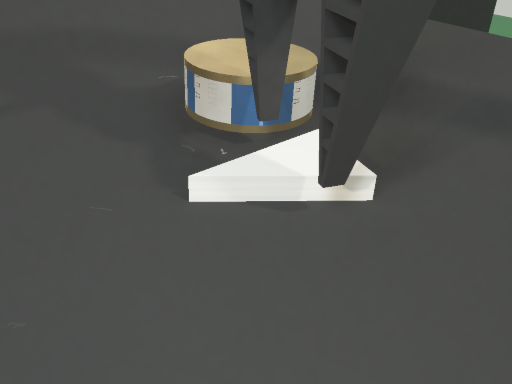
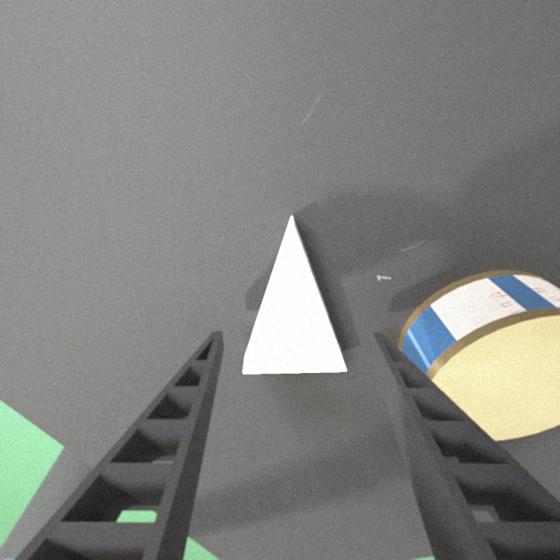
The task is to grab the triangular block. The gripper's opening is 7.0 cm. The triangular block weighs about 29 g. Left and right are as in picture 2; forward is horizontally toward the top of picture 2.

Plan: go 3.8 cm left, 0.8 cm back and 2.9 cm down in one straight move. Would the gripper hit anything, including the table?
Yes
